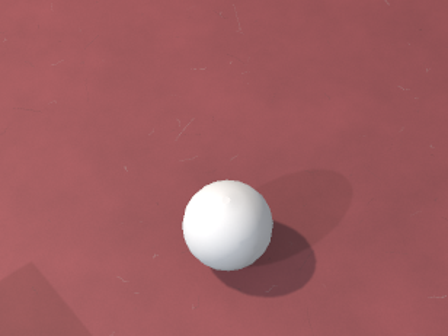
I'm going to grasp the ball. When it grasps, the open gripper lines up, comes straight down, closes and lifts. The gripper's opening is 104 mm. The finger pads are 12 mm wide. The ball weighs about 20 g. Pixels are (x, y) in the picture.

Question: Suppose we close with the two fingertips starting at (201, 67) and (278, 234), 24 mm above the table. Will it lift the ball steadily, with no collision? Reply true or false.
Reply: false
